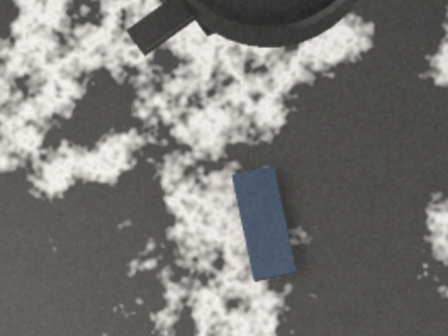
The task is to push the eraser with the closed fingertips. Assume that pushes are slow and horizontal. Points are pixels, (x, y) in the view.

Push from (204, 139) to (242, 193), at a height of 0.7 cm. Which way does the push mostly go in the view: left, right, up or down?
down

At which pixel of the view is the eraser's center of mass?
(264, 224)

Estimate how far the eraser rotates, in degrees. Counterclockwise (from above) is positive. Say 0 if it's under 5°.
0
